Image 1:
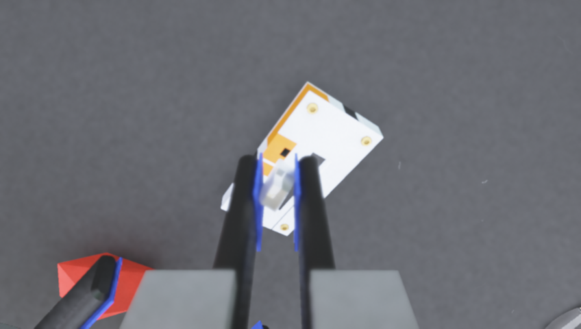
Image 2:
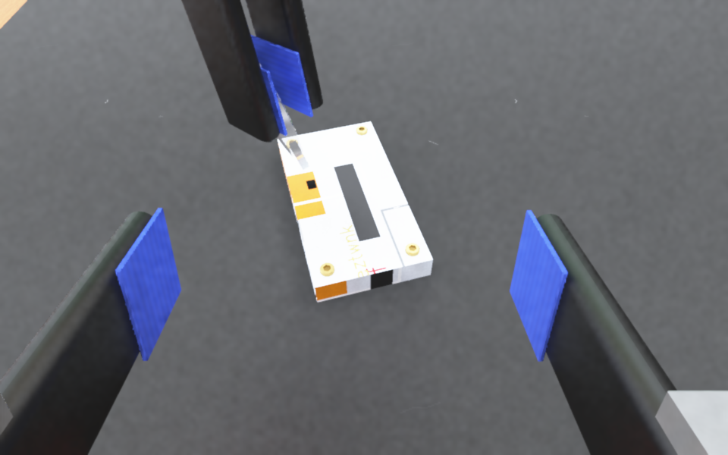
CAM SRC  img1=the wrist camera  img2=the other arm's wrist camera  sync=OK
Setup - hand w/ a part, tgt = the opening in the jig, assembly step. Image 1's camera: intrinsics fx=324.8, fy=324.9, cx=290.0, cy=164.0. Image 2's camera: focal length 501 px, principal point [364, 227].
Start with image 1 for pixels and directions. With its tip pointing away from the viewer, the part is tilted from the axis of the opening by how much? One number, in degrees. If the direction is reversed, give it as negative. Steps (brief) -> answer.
If it were straight, the part would be seen about 38° from end-on
It's seen about 10° from end-on
Its tail end leans 38 - 10 = 28° toward the viewer, so its tip points away from the viewer
Answer: 28
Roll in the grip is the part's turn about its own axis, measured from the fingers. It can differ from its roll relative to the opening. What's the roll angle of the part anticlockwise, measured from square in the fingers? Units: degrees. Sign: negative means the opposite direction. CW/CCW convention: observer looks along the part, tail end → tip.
-31
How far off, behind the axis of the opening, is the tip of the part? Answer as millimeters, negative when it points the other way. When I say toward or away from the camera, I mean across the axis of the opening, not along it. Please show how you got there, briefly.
Image 1: tip at [282, 166], opening at [285, 152]
Image 2: tip at [305, 166], opening at [311, 184]
Let g be the gap along the axis, d the offset away from image 1's camera, and s the offset to the right in image 1
s ≈ -1.5 mm
In image 1 it looks 6.1 mm out along the axis: 0.58 g + 0.82 d + 0.01 s = 6.1
In image 2 it looks 6.9 mm out along the axis: 0.71 g - 0.53 d + 0.47 s = 6.9
Solving: g = 10.7 mm, d = -0.1 mm
Answer: -0.1
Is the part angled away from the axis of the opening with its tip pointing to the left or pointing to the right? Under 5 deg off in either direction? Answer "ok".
ok
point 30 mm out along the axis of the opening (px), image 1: [287, 197]
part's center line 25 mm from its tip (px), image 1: [279, 179]
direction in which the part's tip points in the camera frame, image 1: [0.02, -0.16, 0.99]
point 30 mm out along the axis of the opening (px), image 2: [302, 122]
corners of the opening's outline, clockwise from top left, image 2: [305, 181], [314, 179], [317, 187], [308, 189]
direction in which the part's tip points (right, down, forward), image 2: [0.41, 0.76, 0.51]
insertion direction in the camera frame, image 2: [0.02, 0.64, 0.77]
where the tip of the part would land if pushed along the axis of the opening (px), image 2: [308, 186]
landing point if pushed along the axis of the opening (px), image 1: [281, 152]
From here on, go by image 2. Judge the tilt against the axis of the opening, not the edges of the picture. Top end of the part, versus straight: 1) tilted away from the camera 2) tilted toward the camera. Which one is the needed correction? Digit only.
2
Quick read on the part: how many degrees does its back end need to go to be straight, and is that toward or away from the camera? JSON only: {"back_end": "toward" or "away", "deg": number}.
{"back_end": "toward", "deg": 20}
